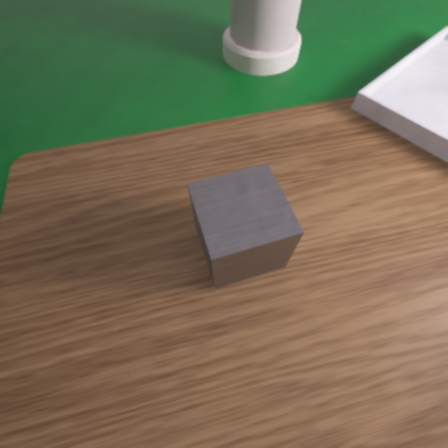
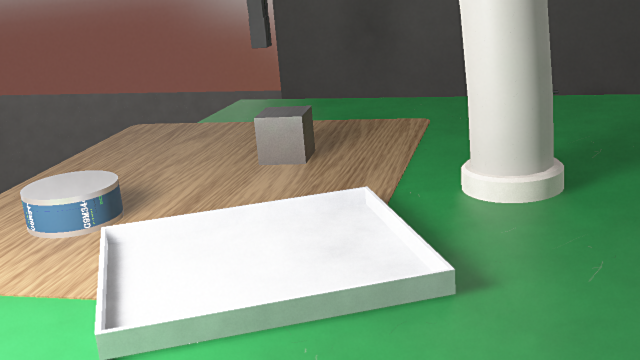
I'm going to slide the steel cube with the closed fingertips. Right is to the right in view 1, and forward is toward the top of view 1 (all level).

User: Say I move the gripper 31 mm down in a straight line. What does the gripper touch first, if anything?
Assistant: Nothing
